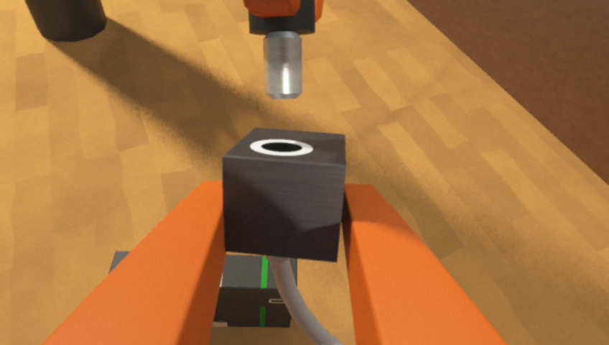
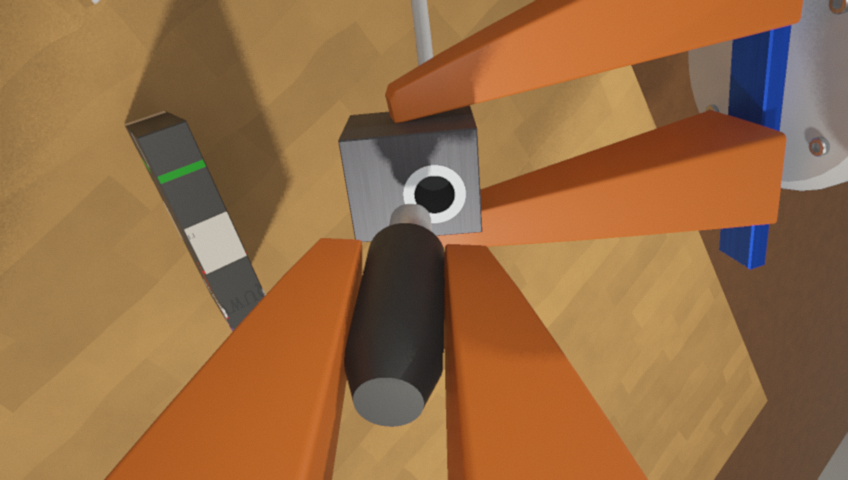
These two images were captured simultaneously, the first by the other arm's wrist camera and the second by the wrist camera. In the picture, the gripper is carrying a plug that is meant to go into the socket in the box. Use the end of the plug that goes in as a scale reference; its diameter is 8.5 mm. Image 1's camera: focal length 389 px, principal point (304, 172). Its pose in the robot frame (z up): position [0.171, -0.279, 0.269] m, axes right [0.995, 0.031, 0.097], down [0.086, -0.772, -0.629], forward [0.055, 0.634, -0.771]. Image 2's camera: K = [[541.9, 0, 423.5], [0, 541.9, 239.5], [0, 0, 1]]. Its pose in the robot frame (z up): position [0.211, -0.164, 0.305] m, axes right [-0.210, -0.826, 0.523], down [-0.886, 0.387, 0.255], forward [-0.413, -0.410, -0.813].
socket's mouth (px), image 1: (281, 147)
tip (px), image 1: (284, 98)
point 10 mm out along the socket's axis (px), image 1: (283, 101)
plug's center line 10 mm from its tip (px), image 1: (282, 52)
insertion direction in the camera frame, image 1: [-0.06, 0.95, 0.31]
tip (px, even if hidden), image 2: (411, 218)
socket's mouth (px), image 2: (434, 194)
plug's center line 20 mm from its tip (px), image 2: (404, 275)
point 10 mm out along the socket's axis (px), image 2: (435, 213)
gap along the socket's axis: 10 mm
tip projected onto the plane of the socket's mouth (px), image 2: (412, 199)
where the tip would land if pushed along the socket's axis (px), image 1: (282, 141)
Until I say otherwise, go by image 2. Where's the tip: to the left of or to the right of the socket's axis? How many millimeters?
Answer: 5 mm left
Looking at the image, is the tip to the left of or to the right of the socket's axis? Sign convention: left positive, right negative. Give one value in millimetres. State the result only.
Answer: 5
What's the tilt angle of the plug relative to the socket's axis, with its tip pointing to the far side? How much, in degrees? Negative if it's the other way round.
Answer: -5
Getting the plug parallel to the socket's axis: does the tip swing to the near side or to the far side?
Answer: far side
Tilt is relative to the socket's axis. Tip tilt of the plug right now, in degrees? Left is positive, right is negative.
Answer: -2°
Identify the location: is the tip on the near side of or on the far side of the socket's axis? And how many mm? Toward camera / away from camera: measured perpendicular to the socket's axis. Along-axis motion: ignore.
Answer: 1 mm to the far side
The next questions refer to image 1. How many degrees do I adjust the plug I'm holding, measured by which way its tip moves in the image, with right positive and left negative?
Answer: -4°
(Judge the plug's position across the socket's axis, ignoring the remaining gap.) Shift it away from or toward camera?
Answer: Toward
